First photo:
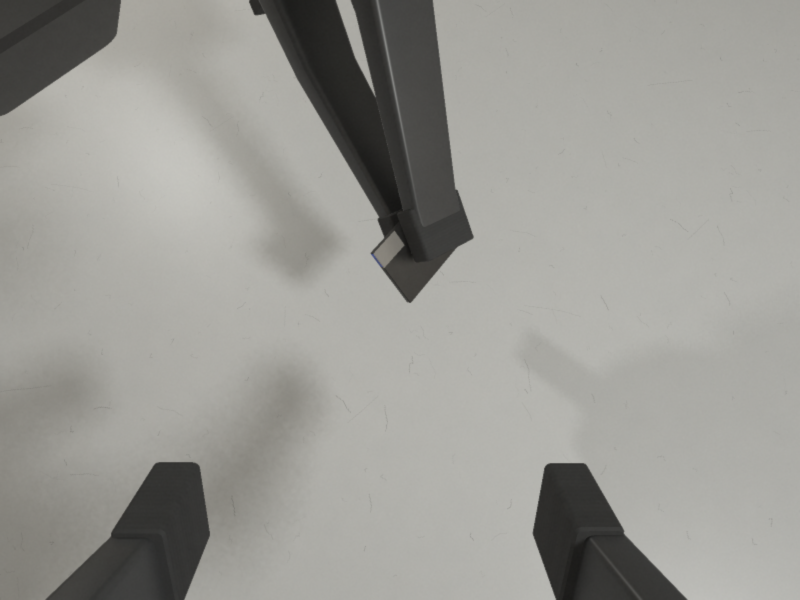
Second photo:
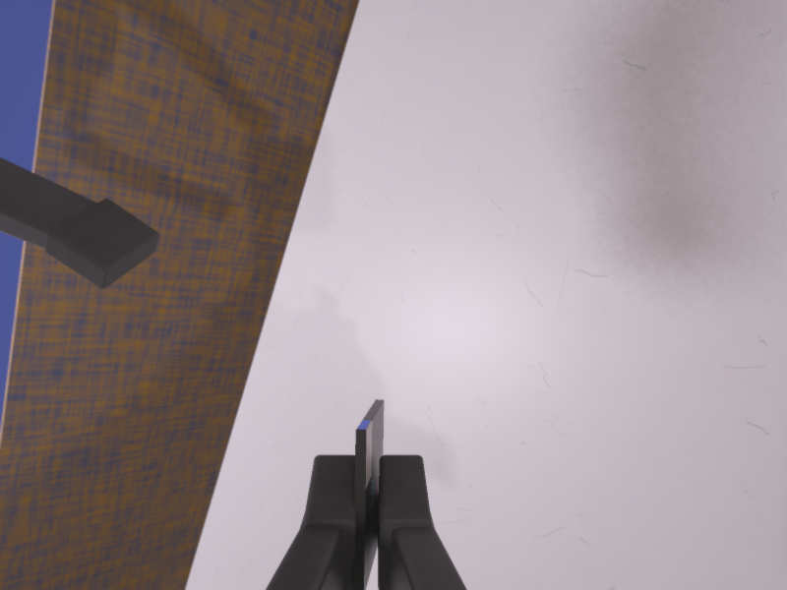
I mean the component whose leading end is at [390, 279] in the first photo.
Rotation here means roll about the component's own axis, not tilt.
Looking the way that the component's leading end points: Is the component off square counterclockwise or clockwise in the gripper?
counterclockwise

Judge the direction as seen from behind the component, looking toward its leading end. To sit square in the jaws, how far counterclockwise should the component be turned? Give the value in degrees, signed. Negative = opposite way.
-9

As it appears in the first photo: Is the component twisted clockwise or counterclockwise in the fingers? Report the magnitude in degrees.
9 degrees clockwise

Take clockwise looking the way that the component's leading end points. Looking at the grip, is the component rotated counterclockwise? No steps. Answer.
yes
